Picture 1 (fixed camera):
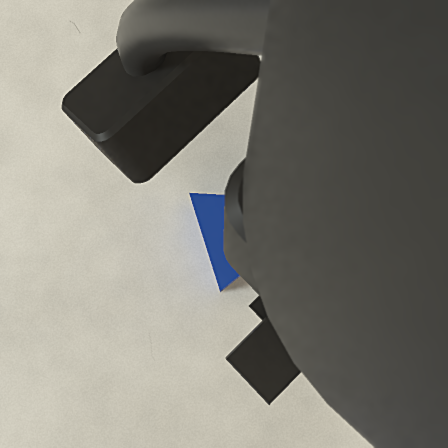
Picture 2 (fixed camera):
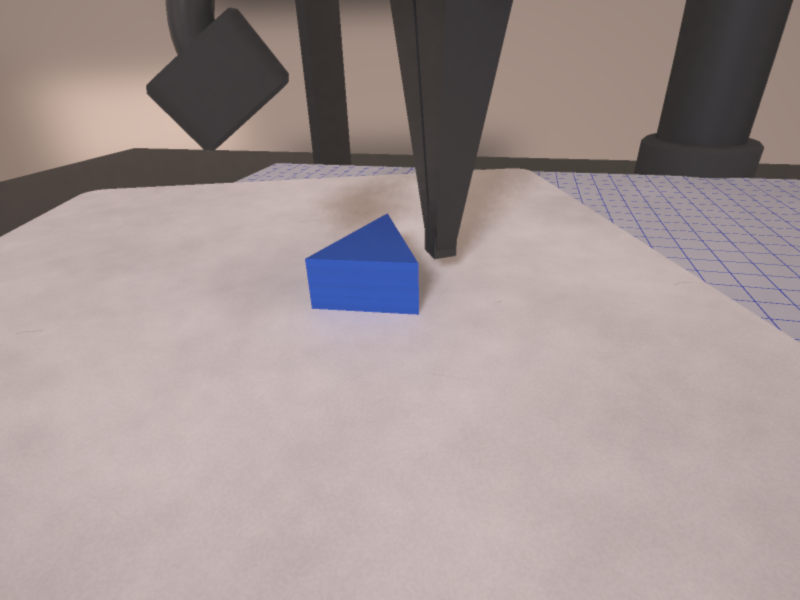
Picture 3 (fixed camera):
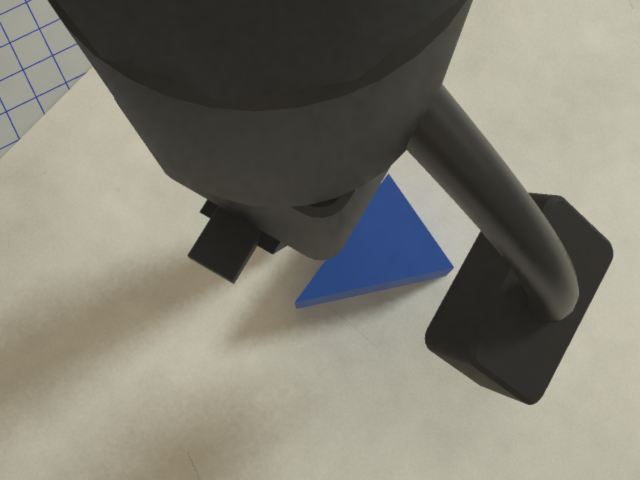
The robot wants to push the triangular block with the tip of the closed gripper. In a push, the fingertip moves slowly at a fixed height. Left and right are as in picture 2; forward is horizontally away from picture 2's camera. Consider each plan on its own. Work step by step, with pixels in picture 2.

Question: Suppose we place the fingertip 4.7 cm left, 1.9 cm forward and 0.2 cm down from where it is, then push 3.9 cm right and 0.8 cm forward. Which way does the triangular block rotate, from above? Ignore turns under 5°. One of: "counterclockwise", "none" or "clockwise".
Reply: Center of mass: (372, 266)
Path: (341, 244) to (418, 236)
Looking along the push, its line passes 3.5 cm left of the center of mass.
Pushing on the left turns it clockwise.
Answer: clockwise

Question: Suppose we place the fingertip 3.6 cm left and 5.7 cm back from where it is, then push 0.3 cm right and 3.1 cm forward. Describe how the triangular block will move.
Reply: Center of mass: (372, 266)
Path: (348, 319) to (362, 280)
Looking along the push, its line passes 0.2 cm left of the center of mass.
That leaves almost no lever to turn it.
Answer: It slides along with almost no turn.

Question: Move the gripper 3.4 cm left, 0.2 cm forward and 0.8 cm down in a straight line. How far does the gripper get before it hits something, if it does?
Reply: Path of the gripper's tip: (440, 253) to (367, 269)
Height above the table: 1.1 cm to 0.3 cm
After 1.3 cm, a finger hits the triangular block at (394, 224).
Answer: About 1.3 cm

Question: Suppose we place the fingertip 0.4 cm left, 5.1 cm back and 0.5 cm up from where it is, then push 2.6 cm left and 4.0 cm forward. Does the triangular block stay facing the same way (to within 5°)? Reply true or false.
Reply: Center of mass: (372, 266)
Path: (439, 296) to (370, 253)
Looking along the push, its line passes 0.1 cm right of the center of mass.
The fingertip meets that side 35° from head-on, so it slides along it, and the force ends up right of the center of mass.
That turns it counterclockwise.
Answer: false

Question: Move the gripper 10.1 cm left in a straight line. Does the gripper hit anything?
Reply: Path of the gripper's tip: (440, 253) to (220, 258)
Height above the table: 1.1 cm to 1.1 cm
After 1.3 cm, a finger hits the triangular block at (394, 225).
Answer: Yes

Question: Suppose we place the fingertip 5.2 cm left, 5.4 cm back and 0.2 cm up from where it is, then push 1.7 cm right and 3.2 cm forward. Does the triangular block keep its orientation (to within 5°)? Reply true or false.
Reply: Center of mass: (372, 266)
Path: (305, 312) to (361, 272)
Looking along the push, its line passes 0.1 cm right of the center of mass.
That leaves almost no lever to turn it.
Answer: true
